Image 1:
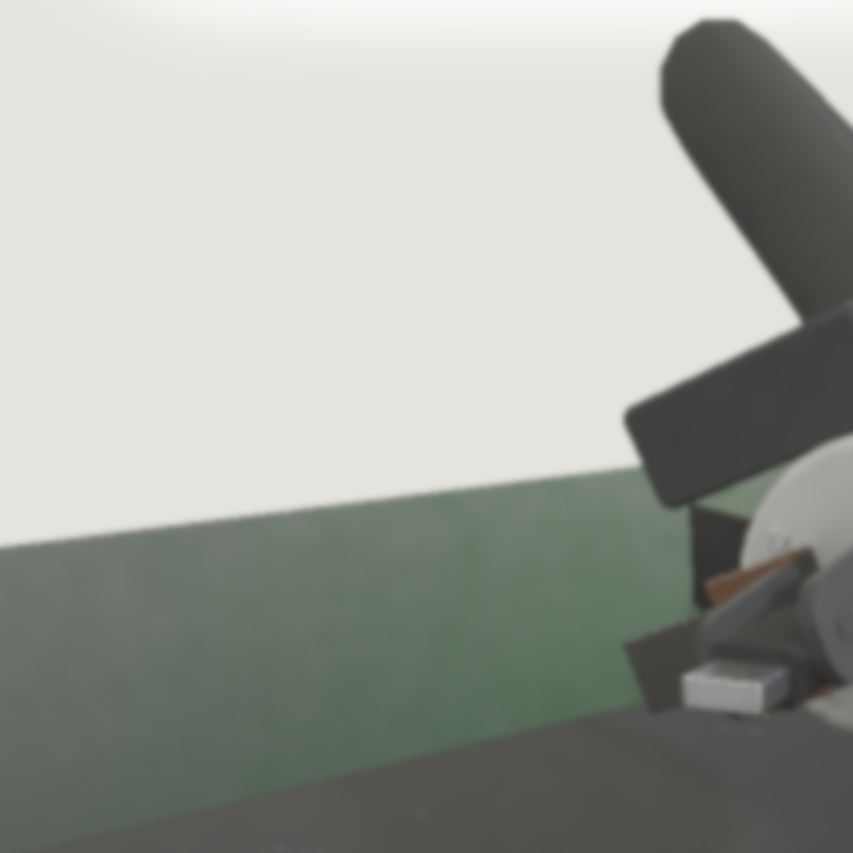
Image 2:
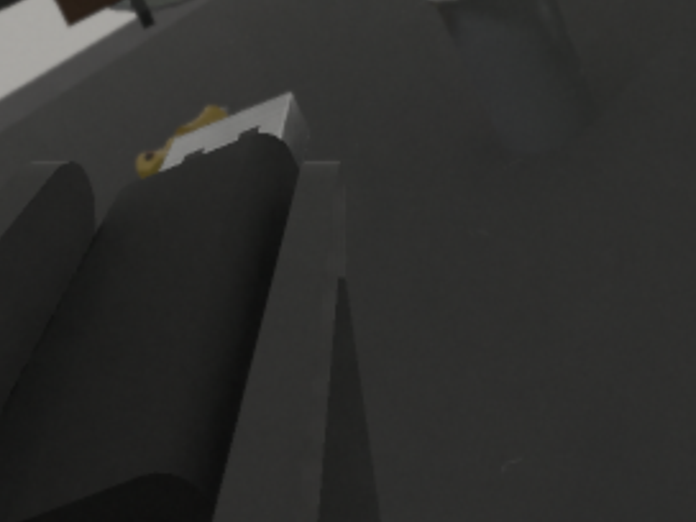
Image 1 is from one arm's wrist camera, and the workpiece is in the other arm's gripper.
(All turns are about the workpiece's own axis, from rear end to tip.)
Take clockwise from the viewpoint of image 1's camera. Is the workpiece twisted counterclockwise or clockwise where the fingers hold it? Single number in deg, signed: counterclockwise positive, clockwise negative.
-23
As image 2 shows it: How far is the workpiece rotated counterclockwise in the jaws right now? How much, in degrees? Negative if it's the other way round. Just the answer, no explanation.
23
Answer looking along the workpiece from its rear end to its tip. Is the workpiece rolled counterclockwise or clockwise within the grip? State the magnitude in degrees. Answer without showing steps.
23 degrees counterclockwise
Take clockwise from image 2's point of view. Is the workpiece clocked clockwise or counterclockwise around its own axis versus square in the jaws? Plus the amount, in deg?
23 degrees counterclockwise
